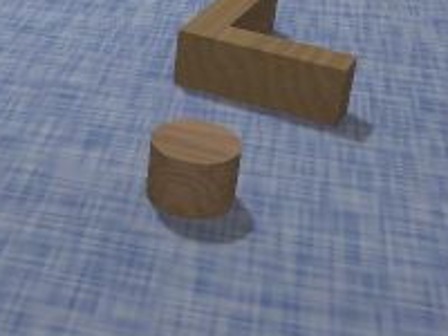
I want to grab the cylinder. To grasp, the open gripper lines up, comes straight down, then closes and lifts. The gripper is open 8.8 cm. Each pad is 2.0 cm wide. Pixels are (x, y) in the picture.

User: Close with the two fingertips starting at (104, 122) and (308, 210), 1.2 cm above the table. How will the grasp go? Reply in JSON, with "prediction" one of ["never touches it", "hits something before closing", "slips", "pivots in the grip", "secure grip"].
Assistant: {"prediction": "secure grip"}
